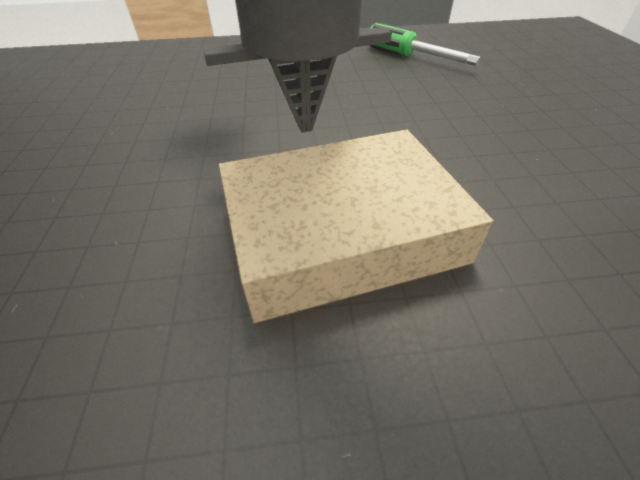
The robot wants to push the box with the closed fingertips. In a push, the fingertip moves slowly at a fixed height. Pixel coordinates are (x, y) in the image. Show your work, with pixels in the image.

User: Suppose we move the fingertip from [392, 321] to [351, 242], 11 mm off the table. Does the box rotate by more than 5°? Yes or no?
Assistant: Center of mass: [342, 211]
Looking along the push, its line passes 1 mm left of the center of mass.
That leaves almost no lever to turn it.
Answer: No
